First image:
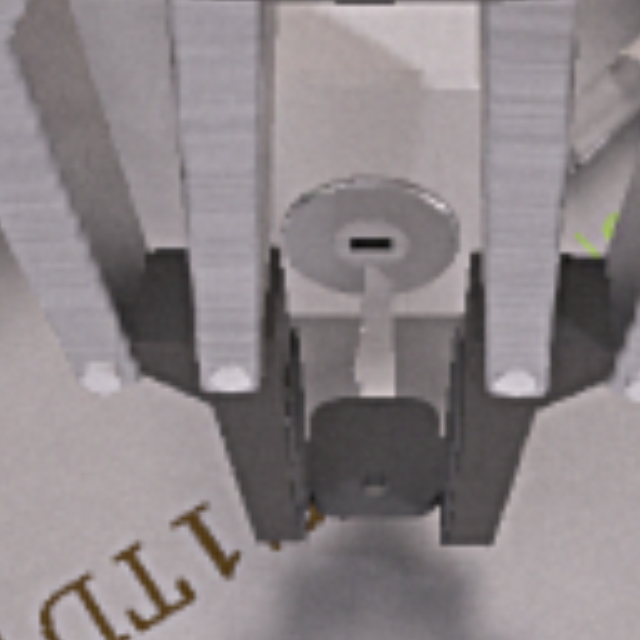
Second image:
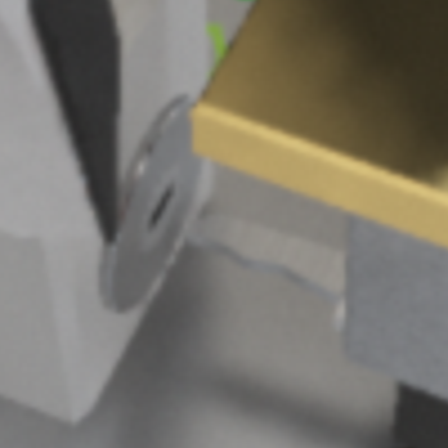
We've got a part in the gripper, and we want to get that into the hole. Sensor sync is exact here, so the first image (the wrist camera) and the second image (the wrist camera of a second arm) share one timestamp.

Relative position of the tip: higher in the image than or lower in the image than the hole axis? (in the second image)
lower
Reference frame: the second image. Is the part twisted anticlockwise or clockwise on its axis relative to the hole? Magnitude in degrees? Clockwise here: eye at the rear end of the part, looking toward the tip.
Unclear from this view: probably between 35° clockwise and 5° anticlockwise. I'd look again from closer, or from another side.
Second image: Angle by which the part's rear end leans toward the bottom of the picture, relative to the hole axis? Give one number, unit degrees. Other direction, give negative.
-3
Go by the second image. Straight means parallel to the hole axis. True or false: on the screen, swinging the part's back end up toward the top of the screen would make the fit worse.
True
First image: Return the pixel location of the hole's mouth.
(370, 243)
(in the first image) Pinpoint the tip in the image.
(371, 273)
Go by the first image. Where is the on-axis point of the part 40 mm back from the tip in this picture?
(375, 469)
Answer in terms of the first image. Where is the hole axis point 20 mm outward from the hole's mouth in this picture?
(367, 335)
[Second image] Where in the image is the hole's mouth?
(160, 207)
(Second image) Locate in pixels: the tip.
(189, 231)
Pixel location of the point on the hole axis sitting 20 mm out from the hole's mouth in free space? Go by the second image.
(298, 260)
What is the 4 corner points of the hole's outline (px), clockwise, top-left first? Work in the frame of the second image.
(171, 181), (172, 194), (149, 234), (148, 221)
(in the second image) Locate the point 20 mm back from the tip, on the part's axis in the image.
(329, 275)
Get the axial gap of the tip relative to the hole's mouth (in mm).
4 mm
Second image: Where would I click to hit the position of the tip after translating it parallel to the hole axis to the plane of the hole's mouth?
(162, 220)
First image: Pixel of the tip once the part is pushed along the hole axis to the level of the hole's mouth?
(372, 256)
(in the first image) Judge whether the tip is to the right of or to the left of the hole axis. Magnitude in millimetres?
0 mm
